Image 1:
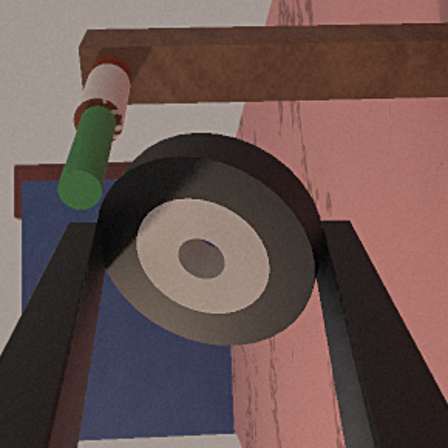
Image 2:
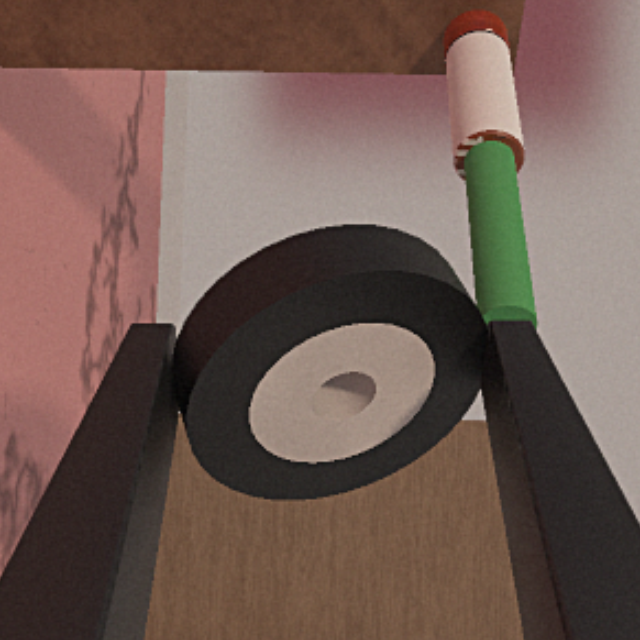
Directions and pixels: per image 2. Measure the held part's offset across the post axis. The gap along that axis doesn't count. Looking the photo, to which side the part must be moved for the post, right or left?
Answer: Right
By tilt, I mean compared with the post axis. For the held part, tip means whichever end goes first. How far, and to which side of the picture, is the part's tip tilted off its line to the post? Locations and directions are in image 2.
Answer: 20° to the left
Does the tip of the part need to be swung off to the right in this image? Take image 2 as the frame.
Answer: Yes.
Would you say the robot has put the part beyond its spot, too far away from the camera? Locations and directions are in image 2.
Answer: No
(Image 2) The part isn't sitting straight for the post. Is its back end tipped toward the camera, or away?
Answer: Toward
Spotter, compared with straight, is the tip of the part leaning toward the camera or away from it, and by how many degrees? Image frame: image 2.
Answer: Away from the camera, 3°
